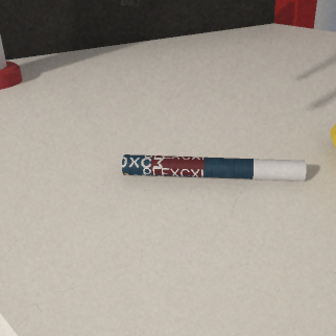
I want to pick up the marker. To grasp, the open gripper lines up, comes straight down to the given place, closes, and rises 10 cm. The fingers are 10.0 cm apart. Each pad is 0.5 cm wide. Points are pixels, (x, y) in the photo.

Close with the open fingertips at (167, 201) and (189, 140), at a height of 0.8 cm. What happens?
It's held firmly, and lifts cleanly.
